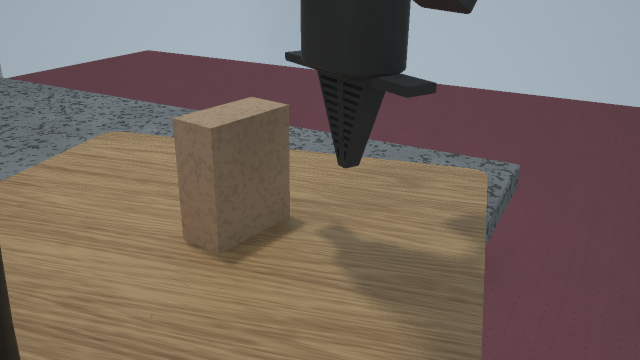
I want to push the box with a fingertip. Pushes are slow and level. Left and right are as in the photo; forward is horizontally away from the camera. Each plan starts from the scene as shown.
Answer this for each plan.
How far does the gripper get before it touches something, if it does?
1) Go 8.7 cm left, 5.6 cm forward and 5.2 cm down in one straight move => About 5.1 cm
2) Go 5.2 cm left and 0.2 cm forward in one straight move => All the way
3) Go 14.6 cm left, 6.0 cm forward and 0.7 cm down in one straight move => About 5.4 cm
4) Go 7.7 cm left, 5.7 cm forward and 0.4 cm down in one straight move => About 5.2 cm
